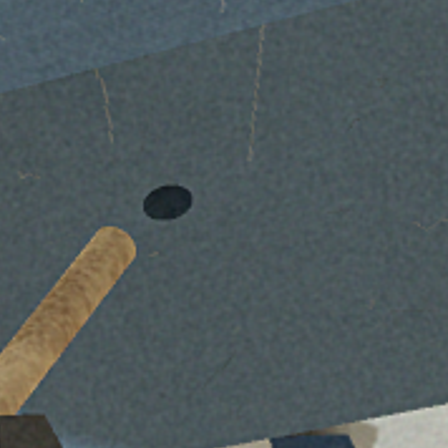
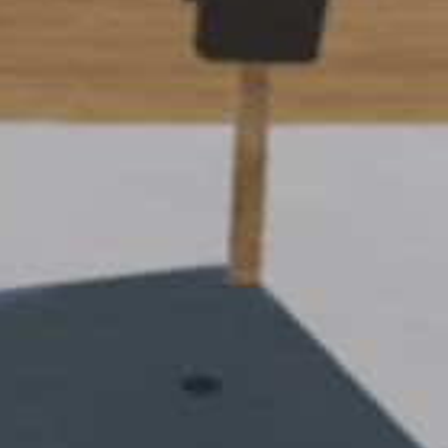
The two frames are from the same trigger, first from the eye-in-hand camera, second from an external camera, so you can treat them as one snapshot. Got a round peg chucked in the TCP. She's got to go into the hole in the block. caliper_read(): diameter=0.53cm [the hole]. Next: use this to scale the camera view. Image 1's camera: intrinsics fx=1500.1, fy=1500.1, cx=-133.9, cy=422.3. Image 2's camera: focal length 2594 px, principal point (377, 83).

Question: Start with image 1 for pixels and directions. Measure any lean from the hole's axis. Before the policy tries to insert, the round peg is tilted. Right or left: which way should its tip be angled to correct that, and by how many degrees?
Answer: Left, 31 degrees

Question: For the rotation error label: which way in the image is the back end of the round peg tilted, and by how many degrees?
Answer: Left, 31°

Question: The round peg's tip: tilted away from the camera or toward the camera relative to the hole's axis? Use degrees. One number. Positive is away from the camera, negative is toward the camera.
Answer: 12

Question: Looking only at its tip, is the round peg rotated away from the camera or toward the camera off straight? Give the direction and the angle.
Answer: Away from the camera, 12°

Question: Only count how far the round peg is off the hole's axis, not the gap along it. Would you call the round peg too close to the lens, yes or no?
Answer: Yes

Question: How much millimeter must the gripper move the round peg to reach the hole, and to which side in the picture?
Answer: 6 mm to the right

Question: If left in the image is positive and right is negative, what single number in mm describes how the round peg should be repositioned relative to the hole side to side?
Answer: -6 mm

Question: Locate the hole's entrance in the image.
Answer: (167, 203)

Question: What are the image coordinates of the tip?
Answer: (116, 243)

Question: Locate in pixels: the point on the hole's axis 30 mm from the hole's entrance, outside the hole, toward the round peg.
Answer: (210, 424)

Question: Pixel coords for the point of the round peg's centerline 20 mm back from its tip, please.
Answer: (19, 368)

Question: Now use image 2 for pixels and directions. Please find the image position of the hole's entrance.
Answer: (201, 385)

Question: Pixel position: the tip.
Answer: (243, 284)

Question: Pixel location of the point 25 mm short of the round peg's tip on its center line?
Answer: (253, 101)

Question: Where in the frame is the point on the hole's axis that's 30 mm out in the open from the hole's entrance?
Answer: (217, 175)

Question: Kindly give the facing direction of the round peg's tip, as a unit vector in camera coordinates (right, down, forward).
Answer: [-0.04, 0.97, -0.22]

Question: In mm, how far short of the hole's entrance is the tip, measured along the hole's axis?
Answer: 11 mm

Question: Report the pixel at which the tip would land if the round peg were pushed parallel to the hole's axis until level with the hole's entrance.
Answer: (237, 360)

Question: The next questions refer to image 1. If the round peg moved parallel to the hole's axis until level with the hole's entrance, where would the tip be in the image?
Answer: (104, 166)

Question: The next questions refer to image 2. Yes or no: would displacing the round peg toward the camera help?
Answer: Yes

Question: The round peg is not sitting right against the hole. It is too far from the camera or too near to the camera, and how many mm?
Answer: Too far from the camera, by 8 mm.
